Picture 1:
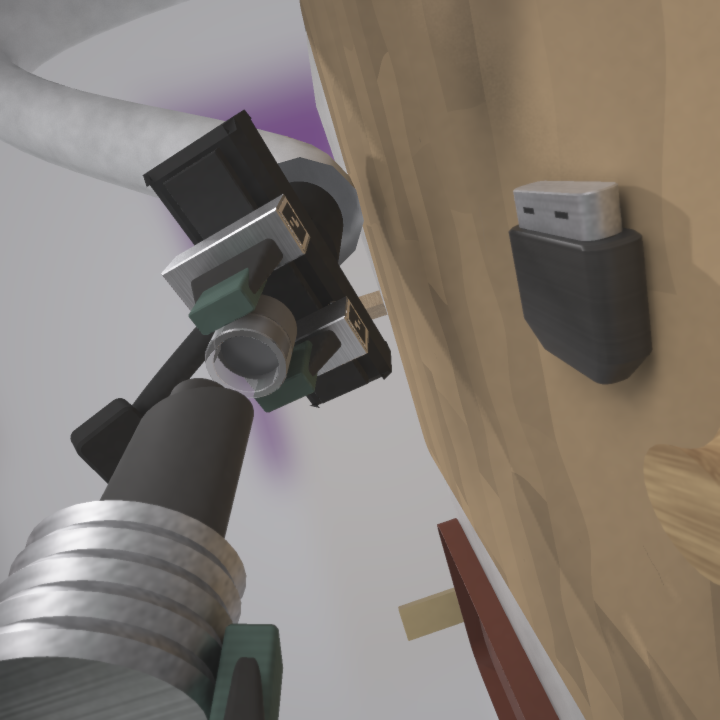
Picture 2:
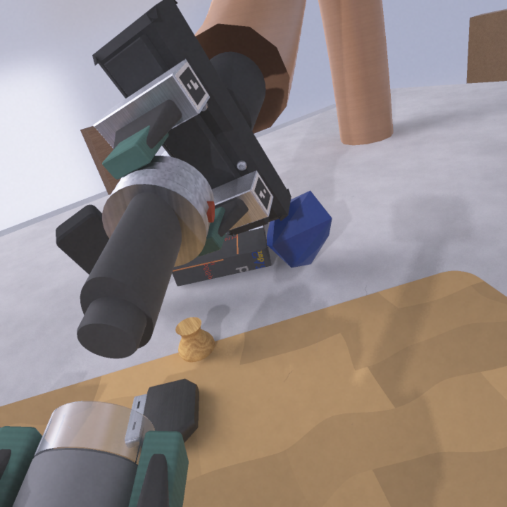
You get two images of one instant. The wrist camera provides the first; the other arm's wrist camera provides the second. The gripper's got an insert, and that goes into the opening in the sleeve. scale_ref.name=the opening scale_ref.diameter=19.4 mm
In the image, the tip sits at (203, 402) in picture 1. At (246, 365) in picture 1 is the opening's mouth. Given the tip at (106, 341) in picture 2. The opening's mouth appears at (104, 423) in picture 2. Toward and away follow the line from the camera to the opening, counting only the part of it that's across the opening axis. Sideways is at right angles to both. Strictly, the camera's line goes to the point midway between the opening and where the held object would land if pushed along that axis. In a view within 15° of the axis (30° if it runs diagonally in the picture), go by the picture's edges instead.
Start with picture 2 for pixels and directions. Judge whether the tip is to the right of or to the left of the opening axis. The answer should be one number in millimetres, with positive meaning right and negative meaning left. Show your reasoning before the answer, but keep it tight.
Tip at (106, 341), opening at (104, 423)
Gap along the axis ≈ 19.6 mm
Pushed straight in, it lands at (81, 412)
Its miss has a component of 26.5 px left
Scale that way ≈ 4.32 px/mm
Offset = 26.5 / 4.32 = 6.1 mm
So: -6.1
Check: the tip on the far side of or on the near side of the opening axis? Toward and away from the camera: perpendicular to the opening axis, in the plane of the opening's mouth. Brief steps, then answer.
Picture 2: tip at (106, 341), opening at (104, 423)
Picture 1: tip at (203, 402), opening at (246, 365)
Let g be the gap along the axis, d the offset away from picture 2's camera, and s the offset to the right in picture 2
s ≈ -6.1 mm
In picture 2 it looks 19.8 mm out along the axis: 0.93 g - 0.36 d - 0.01 s = 19.8
In picture 1 it looks 13.1 mm out along the axis: 0.57 g - 0.79 d + 0.22 s = 13.1
Solving: g = 19.6 mm, d = -4.1 mm
So: near side
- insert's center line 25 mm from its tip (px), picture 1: (177, 470)
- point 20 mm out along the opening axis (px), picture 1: (230, 405)
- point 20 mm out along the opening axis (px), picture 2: (126, 353)
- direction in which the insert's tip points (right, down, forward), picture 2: [-0.06, 0.65, -0.75]
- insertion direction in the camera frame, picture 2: [-0.02, 0.67, -0.74]
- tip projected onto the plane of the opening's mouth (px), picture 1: (221, 363)
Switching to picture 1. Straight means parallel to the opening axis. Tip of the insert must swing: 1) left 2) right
2
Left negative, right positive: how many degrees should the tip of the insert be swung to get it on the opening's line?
2°
